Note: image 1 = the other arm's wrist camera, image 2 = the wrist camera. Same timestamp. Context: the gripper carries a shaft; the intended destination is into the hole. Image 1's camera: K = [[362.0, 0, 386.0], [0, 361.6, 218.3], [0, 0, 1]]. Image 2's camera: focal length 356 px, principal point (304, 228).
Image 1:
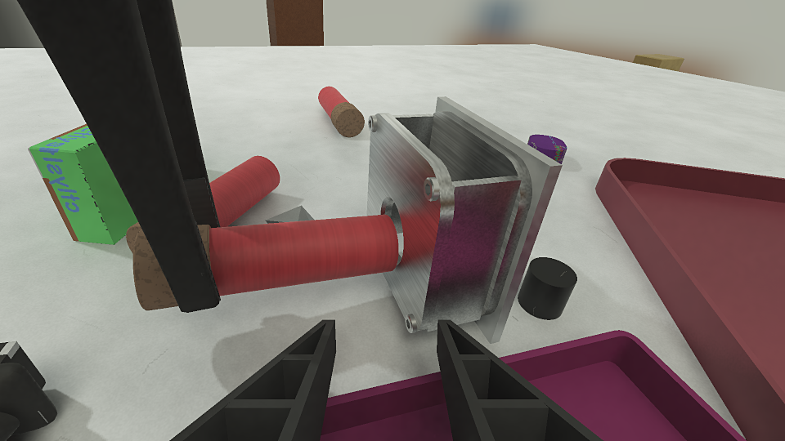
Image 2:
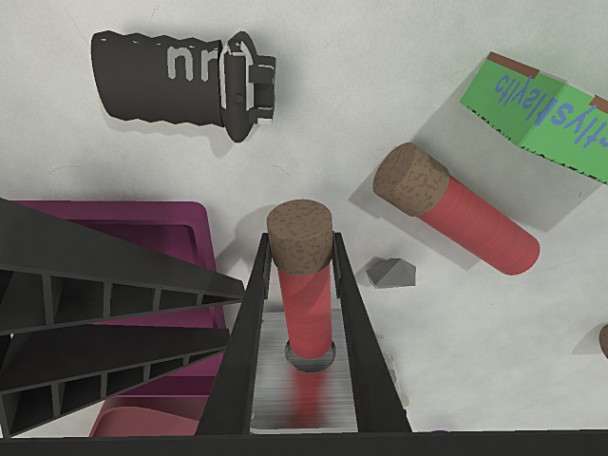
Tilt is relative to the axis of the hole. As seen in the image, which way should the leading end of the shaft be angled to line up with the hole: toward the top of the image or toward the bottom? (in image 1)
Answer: top

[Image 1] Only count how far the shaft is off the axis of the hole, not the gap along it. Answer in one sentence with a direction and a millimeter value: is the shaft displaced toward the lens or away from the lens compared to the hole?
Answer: It is displaced 3.8 mm away from the lens.

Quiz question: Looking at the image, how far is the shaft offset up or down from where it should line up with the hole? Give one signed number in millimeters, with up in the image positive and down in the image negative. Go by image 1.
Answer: -4.4 mm

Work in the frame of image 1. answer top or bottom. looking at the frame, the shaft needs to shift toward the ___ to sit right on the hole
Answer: top

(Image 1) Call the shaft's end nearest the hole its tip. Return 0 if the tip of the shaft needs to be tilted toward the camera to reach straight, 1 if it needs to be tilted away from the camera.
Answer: 0

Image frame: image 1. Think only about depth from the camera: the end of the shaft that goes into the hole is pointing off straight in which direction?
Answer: Away from the camera

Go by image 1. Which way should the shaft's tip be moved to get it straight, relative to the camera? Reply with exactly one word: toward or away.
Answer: toward
